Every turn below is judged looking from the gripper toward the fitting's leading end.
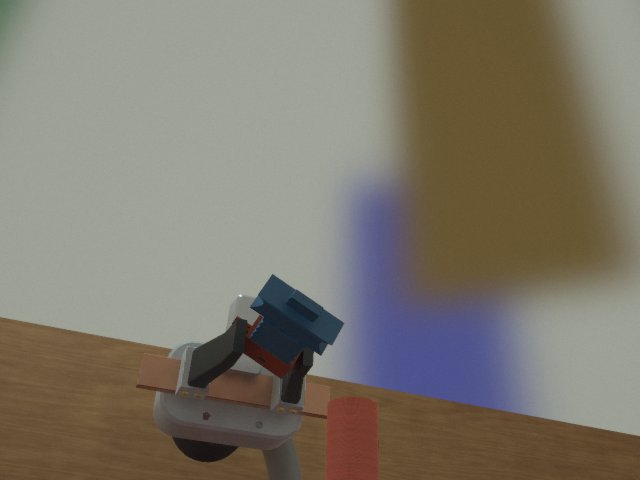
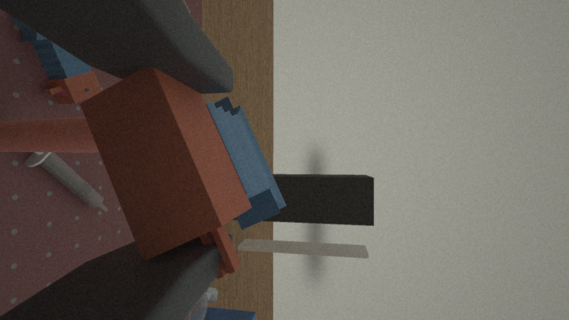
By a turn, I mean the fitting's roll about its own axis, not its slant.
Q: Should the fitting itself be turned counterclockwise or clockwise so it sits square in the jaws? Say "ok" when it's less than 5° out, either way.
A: clockwise
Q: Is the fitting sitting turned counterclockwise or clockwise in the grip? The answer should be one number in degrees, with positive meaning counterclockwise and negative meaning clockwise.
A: 25.1
